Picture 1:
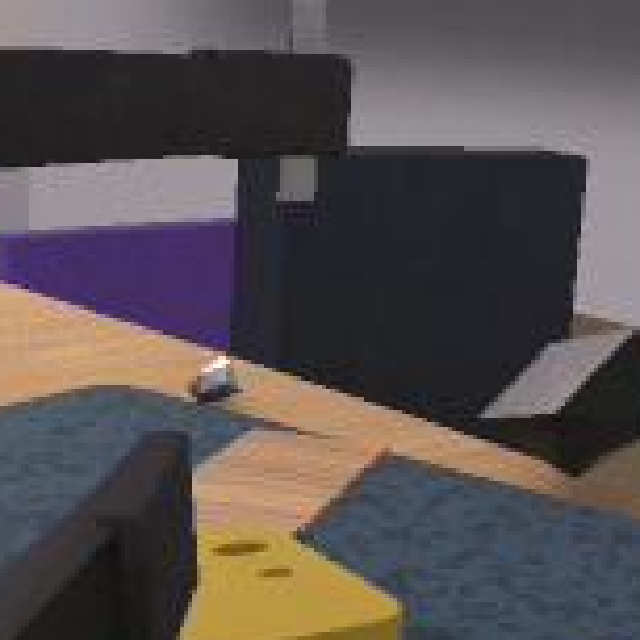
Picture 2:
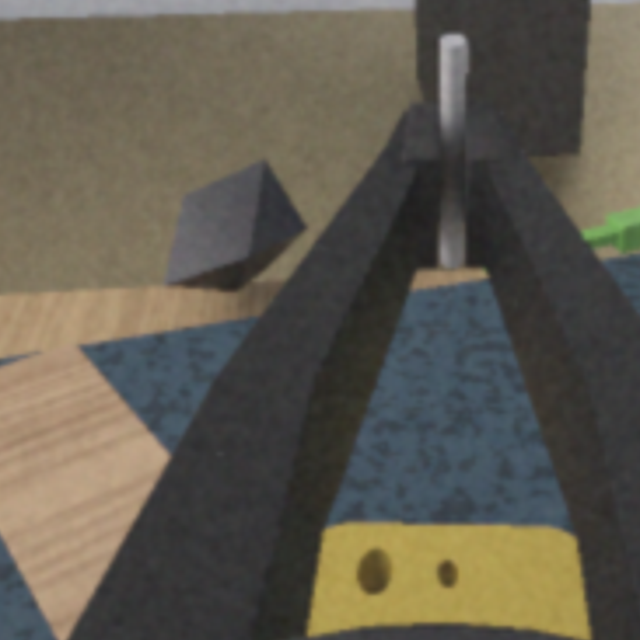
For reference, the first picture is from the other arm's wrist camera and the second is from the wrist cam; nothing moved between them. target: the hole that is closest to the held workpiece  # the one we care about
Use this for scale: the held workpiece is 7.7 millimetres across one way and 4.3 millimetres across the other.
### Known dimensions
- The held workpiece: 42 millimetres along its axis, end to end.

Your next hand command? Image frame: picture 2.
It's lined up and straight, so slide it straight in.
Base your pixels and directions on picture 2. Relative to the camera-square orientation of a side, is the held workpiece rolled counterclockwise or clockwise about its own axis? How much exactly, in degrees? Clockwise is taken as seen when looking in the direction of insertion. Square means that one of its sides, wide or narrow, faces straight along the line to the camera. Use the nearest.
Hard to tell from this view: somewhere between 20 deg clockwise and 11 deg counterclockwise. I'd look again from closer, or from another side.
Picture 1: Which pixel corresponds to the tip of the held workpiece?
[296, 200]
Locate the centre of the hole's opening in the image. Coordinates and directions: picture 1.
[277, 572]
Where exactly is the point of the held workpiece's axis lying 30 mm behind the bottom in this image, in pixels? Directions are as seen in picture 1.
[305, 49]
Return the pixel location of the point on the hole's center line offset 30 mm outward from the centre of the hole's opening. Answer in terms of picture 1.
[283, 435]
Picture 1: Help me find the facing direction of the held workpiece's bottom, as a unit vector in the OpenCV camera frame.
[-0.07, 0.94, 0.35]
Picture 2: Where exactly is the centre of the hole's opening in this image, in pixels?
[448, 572]
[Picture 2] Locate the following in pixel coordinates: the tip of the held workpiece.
[451, 259]
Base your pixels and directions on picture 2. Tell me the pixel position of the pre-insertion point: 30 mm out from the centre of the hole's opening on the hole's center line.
[449, 464]
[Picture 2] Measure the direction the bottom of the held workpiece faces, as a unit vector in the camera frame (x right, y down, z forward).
[0.00, 0.91, 0.41]
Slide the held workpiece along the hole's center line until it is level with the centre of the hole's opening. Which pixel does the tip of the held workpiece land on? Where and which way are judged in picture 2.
[448, 572]
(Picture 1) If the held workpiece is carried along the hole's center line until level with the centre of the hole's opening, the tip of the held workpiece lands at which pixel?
[277, 572]
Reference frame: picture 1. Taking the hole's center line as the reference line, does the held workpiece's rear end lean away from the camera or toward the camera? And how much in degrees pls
0 deg
